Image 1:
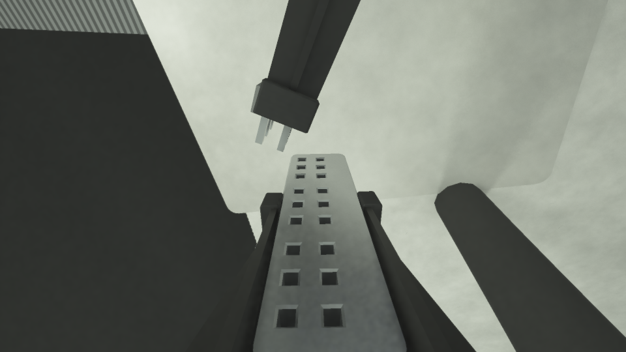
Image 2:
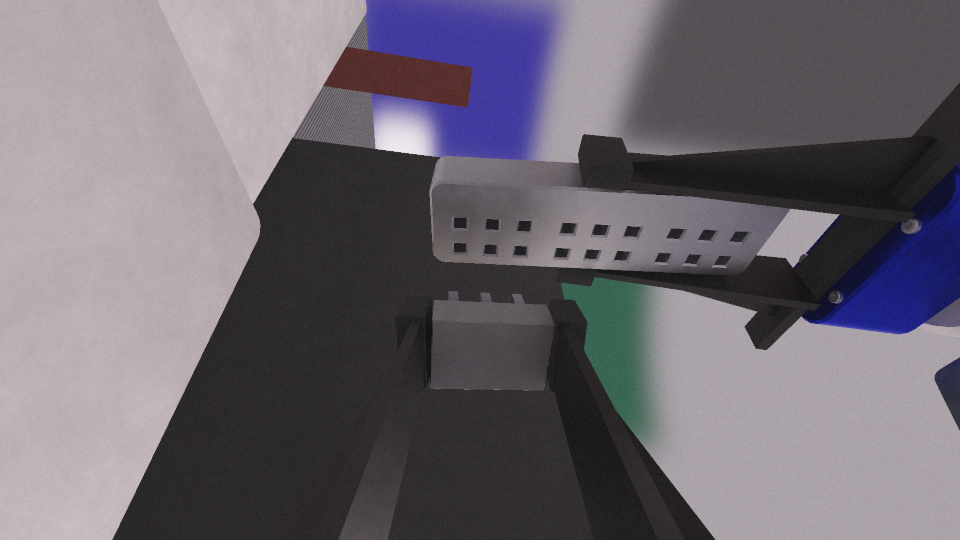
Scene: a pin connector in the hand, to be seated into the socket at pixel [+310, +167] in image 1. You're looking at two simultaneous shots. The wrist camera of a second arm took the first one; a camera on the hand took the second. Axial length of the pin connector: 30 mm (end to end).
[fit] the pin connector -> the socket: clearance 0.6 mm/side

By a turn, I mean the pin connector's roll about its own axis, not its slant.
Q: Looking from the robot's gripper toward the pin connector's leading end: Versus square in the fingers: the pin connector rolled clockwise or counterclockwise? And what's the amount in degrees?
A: 4° clockwise
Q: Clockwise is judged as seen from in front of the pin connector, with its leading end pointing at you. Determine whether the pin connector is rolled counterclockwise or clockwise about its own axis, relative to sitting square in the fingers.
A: Counterclockwise
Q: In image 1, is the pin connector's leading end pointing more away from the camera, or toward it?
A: Away
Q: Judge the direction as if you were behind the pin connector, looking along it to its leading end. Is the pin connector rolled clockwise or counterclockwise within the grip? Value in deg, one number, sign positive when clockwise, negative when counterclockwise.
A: +4
